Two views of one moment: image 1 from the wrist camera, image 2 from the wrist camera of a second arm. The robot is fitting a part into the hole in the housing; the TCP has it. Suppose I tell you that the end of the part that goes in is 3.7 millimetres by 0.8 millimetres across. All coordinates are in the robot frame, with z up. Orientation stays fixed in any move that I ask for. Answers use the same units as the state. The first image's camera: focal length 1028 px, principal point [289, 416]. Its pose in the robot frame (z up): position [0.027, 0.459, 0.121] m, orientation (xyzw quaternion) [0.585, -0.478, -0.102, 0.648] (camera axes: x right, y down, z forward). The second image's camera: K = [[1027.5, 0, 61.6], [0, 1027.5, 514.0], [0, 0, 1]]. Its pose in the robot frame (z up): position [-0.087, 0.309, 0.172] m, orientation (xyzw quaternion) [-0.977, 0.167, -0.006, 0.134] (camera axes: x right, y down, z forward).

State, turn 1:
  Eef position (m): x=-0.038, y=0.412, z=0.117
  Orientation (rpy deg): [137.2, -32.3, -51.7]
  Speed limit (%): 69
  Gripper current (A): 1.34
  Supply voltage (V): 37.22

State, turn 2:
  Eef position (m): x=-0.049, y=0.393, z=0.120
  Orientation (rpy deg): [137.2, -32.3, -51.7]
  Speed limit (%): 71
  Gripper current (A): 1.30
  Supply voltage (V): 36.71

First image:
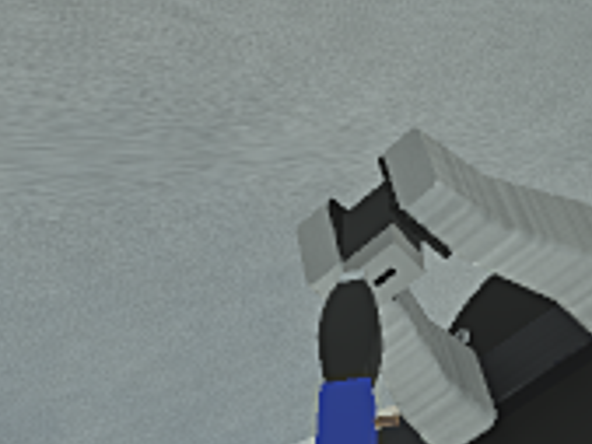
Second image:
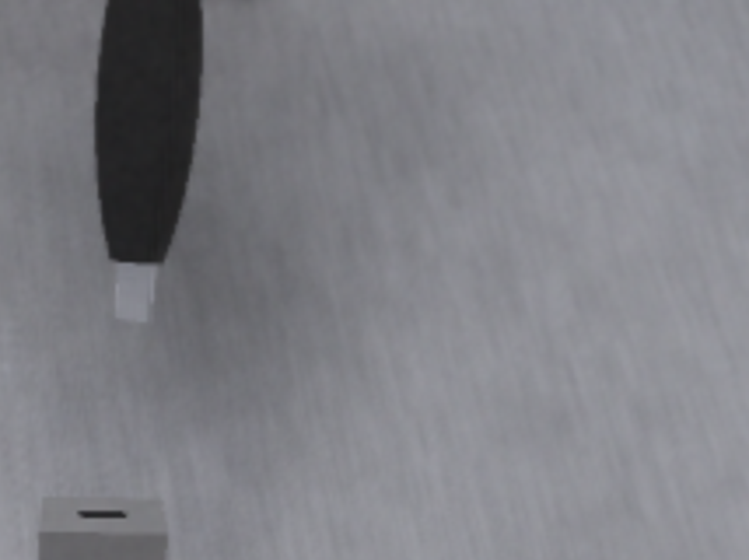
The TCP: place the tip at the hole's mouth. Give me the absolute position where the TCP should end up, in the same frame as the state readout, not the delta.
x=-0.058, y=0.377, z=0.119

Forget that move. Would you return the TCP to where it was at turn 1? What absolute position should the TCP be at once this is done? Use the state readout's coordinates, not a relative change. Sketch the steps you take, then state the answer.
Now at x=-0.049, y=0.393, z=0.120
Move by x=0.011, y=0.019, z=-0.003
x: -0.049 + 0.011 = -0.038
y: 0.393 + 0.019 = 0.412
z: 0.120 - 0.003 = 0.117
Answer: x=-0.038, y=0.412, z=0.117
